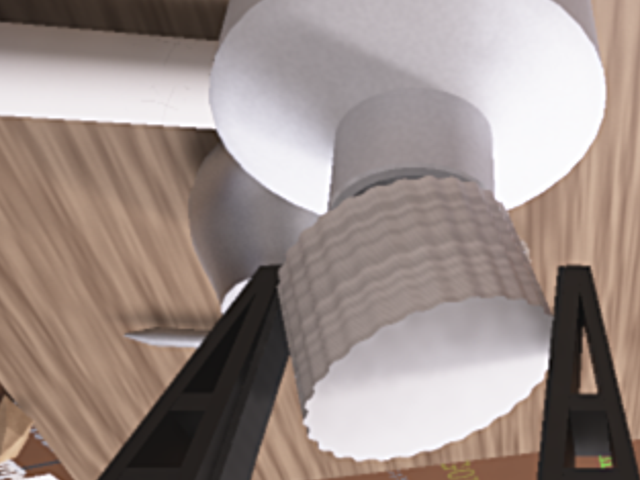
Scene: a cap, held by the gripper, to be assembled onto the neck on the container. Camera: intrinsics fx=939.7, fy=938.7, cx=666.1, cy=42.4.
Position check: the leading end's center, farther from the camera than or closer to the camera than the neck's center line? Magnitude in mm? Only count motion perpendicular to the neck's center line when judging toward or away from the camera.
0.5 mm farther

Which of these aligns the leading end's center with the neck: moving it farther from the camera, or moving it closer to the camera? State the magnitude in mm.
0.5 mm closer
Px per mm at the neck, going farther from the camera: 5.1
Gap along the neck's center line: 5.5 mm
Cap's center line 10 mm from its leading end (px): (422, 327)
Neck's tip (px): (413, 219)

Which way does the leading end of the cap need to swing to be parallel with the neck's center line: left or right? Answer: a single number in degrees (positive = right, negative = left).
15

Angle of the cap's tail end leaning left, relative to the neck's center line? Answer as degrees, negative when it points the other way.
-15
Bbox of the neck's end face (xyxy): [329, 167, 492, 266]
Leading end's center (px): (400, 259)
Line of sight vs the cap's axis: 52°
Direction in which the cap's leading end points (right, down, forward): [-0.43, -0.61, 0.67]
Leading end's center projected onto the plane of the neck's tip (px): (401, 222)
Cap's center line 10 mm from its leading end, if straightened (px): (397, 334)

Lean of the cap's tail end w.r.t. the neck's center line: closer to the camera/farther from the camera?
Closer

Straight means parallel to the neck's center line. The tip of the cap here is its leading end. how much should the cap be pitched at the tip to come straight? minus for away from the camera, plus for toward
+4°

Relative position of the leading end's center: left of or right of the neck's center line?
Left

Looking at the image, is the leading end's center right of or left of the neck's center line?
Left
